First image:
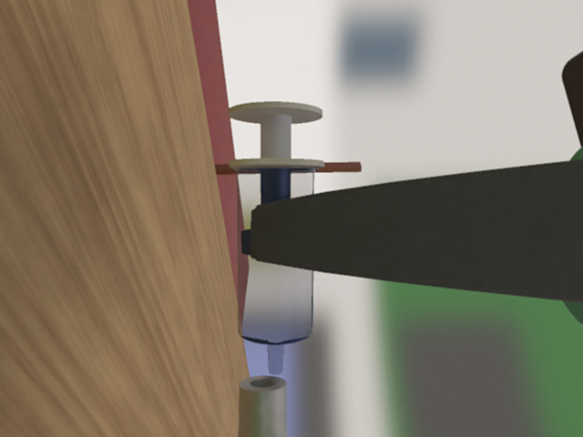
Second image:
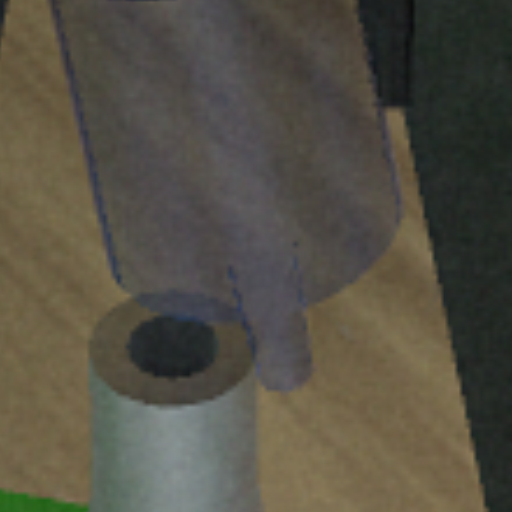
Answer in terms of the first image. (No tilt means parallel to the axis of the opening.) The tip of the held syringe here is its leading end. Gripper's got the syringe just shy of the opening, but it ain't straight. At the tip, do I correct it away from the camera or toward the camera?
Toward

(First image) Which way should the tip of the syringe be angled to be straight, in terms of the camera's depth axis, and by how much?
Toward the camera, 11°

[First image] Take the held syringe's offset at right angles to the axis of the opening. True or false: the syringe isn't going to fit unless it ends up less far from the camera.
True

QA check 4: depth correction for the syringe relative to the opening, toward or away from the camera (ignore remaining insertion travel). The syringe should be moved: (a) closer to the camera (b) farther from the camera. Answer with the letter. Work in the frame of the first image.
a

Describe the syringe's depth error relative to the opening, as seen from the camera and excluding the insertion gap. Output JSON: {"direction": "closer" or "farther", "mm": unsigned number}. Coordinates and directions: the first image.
{"direction": "farther", "mm": 8.8}

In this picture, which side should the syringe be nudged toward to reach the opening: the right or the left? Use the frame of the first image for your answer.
It should be nudged toward the left.

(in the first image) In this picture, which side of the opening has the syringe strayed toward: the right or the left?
It has strayed toward the right.
